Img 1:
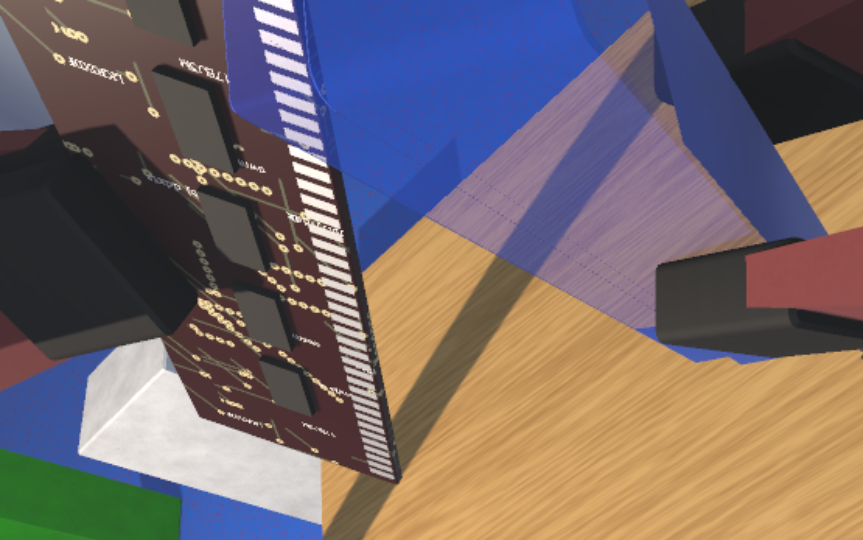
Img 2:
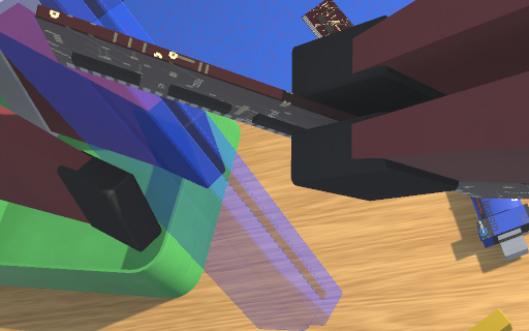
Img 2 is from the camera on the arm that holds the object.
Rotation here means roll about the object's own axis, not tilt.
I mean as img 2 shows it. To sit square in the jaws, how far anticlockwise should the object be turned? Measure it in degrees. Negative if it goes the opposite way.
+12

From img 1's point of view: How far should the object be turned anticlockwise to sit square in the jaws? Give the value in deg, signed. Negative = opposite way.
-12

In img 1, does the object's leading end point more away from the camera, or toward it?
Toward

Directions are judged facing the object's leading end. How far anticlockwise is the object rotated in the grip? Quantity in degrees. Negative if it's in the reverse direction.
+12
